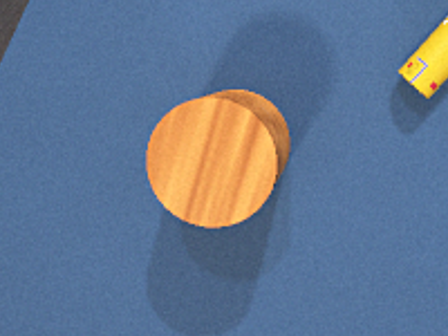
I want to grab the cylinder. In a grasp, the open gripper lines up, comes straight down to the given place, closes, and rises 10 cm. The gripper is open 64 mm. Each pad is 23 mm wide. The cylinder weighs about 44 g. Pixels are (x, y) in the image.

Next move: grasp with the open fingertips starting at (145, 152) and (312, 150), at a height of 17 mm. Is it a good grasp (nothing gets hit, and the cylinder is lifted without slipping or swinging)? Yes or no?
Yes
